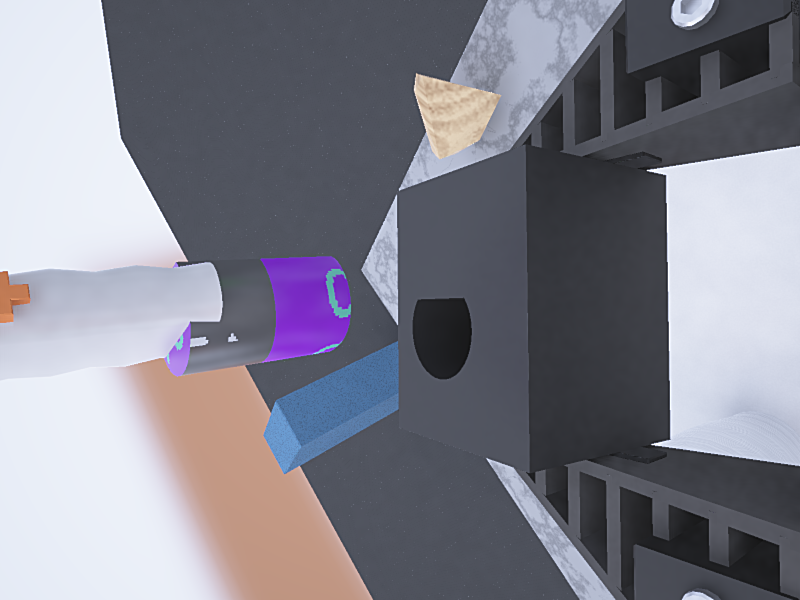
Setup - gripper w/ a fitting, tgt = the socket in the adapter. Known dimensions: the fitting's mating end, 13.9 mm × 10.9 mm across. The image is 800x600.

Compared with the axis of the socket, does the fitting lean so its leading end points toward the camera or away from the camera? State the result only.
away
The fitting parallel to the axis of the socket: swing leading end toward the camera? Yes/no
yes
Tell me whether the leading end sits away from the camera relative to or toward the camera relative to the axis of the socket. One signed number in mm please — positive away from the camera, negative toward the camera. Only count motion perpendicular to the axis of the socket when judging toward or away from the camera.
-1.5
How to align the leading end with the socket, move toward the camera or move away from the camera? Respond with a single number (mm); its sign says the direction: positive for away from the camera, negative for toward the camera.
1.5
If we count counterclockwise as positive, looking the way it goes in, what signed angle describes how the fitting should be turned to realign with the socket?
-22°
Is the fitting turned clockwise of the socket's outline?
No.
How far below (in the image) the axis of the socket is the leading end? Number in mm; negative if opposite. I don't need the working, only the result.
-4.5
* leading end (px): [324, 300]
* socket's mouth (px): [439, 329]
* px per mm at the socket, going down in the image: 6.3
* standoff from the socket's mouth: 20.6 mm
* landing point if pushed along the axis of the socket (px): [444, 300]
